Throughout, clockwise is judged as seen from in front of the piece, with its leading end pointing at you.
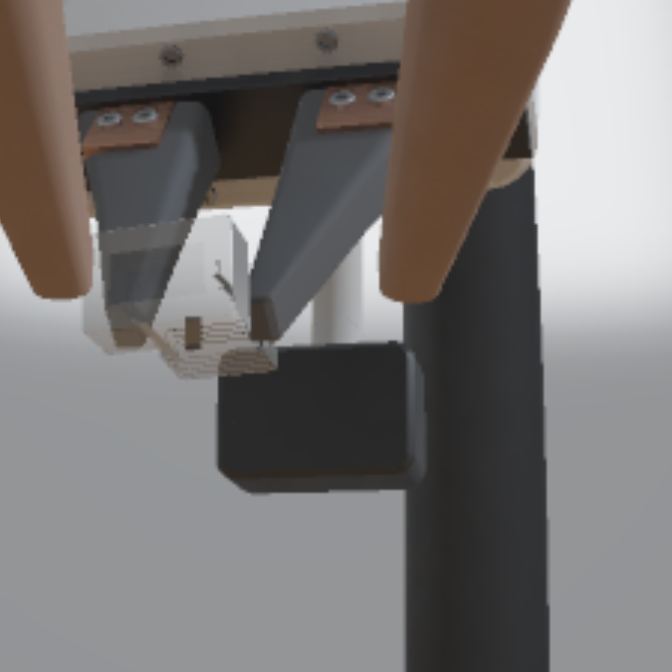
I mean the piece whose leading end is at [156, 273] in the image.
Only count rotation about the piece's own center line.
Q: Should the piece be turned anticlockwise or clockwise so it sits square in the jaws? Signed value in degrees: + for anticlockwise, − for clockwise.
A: -4.1
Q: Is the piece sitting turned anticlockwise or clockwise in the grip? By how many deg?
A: 4.1° anticlockwise
